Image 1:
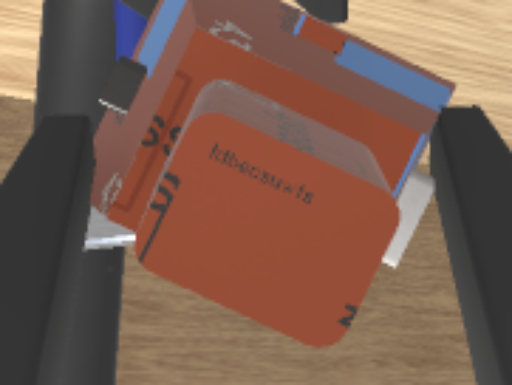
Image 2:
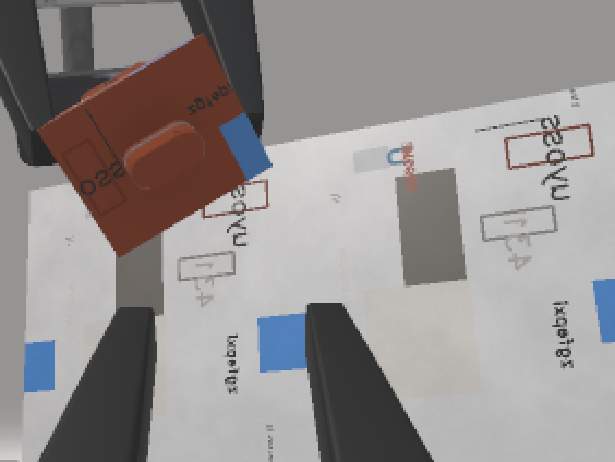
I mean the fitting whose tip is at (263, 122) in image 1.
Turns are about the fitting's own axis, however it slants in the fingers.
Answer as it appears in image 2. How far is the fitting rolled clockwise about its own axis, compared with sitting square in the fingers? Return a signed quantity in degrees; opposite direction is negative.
-27
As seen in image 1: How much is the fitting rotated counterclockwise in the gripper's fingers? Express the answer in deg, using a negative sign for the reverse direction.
-27
